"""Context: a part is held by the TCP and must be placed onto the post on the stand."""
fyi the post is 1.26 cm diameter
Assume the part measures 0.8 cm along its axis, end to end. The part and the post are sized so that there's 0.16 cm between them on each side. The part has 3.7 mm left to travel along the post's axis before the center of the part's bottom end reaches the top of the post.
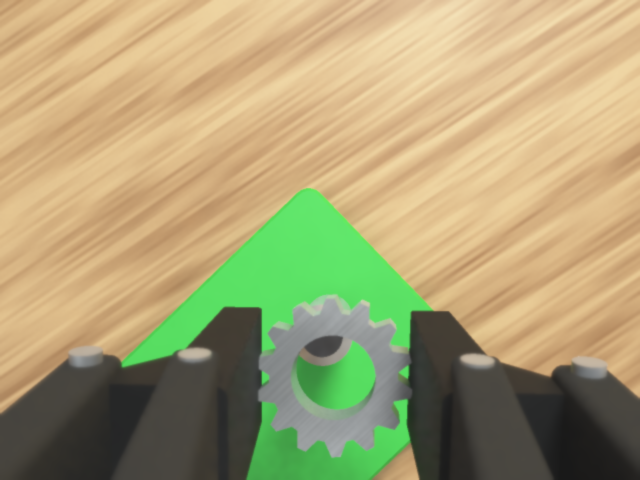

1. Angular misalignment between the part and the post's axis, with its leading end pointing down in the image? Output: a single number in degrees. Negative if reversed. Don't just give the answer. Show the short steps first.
Leading end at (335, 369)
10 mm back along its center line: (332, 380)
If it were straight, that would be at (334, 377)
The difference has a component of 2.2 px down in the image
At about 5.52 px/mm, that's 2.2 / 5.52 = 0.4 mm
Its back end leans asin(0.4 / 10) = 2° that way, so its leading end points up in the image
Final answer: -2
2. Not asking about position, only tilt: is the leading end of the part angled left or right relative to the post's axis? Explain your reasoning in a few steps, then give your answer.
Leading end at (335, 369)
10 mm back along its center line: (332, 380)
If it were straight, that would be at (334, 377)
The difference has a component of 2.5 px left
At about 5.48 px/mm, that's 2.5 / 5.48 = 0.5 mm
Its back end leans asin(0.5 / 10) = 3° that way, so its leading end points right
Final answer: right
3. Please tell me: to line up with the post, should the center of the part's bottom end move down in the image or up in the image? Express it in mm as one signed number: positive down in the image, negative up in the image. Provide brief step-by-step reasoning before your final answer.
Leading end at (335, 369), post at (321, 336)
Gap along the axis ≈ 3.7 mm
Pushed straight on, it lands at (336, 366)
Its miss has a component of 30.5 px down in the image
Scale that way ≈ 4.97 px/mm
Offset = 30.5 / 4.97 = 6.1 mm
Final answer: -6.1
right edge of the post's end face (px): (342, 336)
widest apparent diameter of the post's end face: 42 px
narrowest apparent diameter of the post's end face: 42 px
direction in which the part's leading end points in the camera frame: [0.09, -0.01, 1.00]
